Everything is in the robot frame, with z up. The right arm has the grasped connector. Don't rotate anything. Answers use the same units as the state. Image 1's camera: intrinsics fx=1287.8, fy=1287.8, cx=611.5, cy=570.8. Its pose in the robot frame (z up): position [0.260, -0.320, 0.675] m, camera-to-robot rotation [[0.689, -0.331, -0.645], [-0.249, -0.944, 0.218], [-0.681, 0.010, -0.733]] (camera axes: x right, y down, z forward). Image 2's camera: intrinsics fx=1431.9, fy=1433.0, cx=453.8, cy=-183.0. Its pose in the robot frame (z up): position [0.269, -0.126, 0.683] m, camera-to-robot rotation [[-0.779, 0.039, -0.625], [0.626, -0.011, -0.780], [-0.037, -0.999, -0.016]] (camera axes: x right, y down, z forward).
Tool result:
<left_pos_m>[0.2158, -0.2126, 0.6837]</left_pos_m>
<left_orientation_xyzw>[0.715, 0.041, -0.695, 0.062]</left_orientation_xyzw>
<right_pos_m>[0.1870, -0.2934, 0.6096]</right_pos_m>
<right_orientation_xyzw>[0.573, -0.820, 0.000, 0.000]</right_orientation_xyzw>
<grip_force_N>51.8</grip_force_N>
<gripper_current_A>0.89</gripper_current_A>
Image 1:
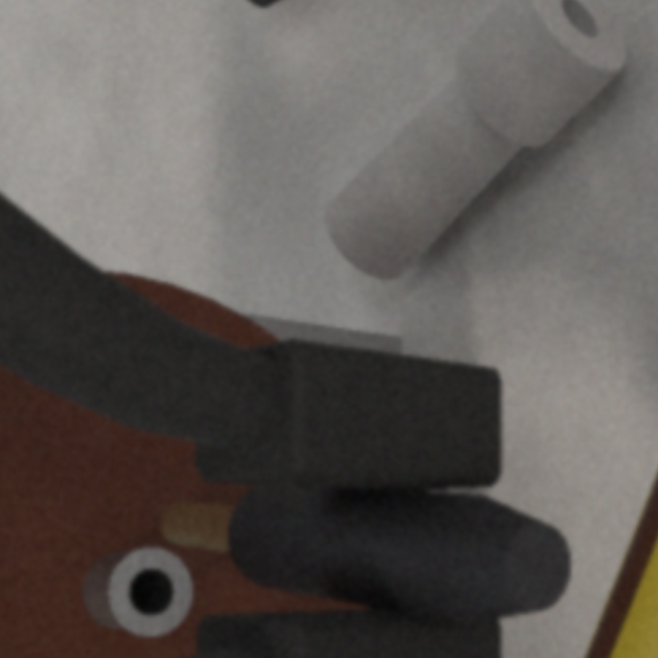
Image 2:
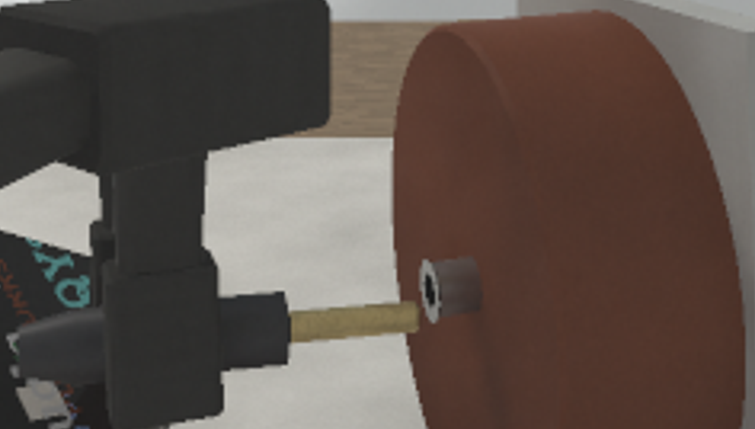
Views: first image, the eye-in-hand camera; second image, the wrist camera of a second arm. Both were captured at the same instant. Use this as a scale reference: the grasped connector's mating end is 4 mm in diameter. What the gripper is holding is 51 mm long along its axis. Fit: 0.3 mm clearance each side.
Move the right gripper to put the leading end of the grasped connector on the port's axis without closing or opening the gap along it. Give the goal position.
[0.1847, -0.2996, 0.6103]
